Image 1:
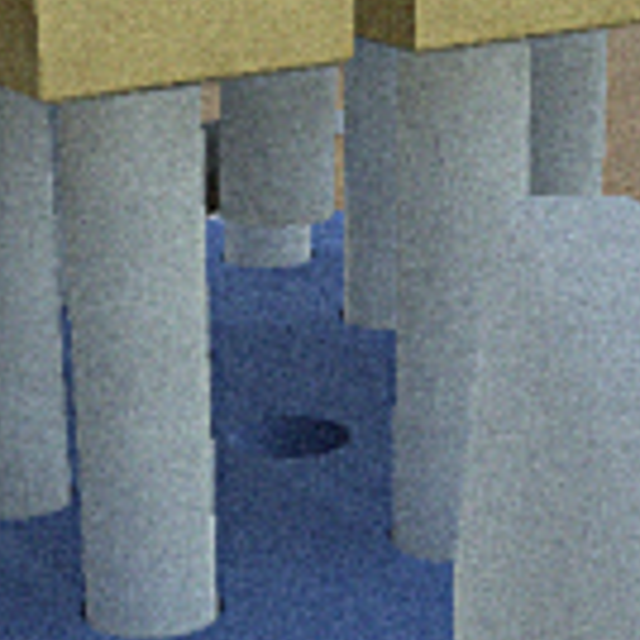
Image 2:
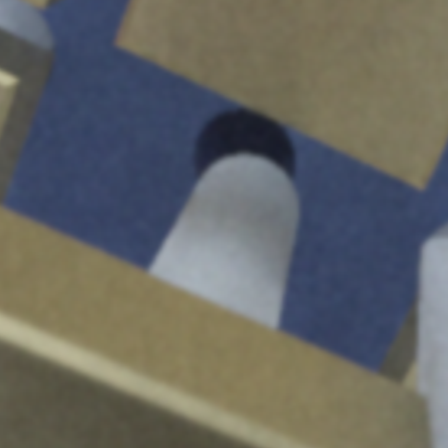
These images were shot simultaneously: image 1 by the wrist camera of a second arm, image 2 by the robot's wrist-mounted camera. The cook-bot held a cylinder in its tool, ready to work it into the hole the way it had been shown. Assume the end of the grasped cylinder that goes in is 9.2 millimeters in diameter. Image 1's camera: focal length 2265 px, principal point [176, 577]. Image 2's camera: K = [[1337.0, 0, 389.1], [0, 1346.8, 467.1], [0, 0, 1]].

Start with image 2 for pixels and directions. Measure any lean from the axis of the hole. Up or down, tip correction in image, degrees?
Up 2°
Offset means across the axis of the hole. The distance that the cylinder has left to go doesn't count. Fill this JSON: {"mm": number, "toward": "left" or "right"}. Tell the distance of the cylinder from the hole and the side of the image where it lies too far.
{"mm": 2, "toward": "right"}
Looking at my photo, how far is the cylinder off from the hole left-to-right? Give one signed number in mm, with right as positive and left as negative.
+2 mm
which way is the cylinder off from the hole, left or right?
right
